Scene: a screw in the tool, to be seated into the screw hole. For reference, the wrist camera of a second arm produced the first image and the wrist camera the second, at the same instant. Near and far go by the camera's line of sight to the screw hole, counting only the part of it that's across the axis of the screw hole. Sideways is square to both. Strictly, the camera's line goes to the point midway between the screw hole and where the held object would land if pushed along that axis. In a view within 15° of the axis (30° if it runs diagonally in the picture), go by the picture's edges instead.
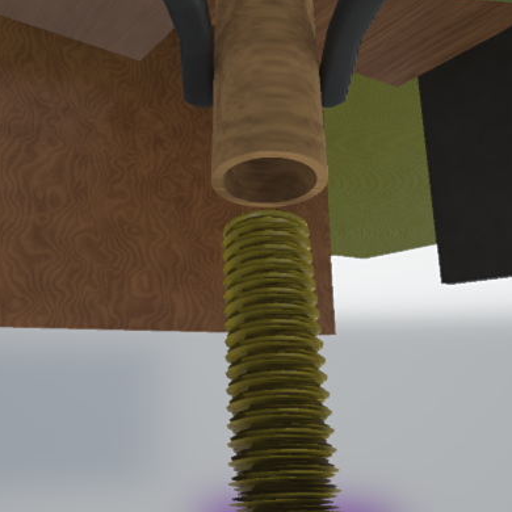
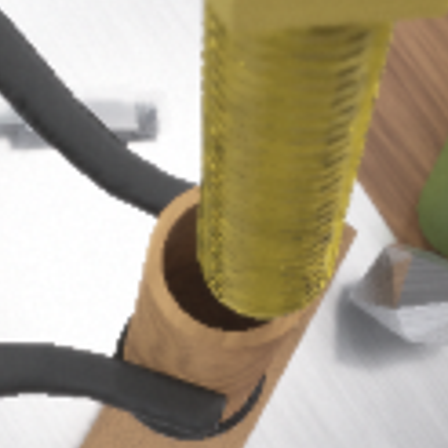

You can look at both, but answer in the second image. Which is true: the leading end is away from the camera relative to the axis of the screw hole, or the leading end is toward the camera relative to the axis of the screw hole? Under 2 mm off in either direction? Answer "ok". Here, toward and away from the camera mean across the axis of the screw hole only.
ok
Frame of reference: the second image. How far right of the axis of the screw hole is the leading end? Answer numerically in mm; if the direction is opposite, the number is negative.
3
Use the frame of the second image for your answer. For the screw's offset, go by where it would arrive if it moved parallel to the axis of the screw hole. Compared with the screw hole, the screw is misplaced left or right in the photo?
Right
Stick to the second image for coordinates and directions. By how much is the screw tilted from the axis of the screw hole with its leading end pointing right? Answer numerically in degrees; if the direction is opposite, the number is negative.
7
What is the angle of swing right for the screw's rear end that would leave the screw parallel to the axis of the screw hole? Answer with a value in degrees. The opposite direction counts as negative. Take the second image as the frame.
7
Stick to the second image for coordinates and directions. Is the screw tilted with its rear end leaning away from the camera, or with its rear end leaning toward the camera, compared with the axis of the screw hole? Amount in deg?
away, 1°
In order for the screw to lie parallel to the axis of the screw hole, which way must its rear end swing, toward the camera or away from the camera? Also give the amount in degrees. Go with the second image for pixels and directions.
toward, 1°
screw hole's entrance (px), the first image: [269, 181]
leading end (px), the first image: [265, 229]
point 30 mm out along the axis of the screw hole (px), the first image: [274, 347]
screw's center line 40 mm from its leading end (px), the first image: [283, 474]
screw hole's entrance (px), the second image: [232, 262]
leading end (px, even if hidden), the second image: [266, 258]
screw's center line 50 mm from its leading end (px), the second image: [293, 51]
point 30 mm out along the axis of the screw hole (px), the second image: [267, 179]
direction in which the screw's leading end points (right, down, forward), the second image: [-0.02, 0.35, 0.94]
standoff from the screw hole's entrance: 8 mm
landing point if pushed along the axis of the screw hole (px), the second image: [256, 277]
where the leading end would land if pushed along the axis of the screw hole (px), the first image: [264, 190]
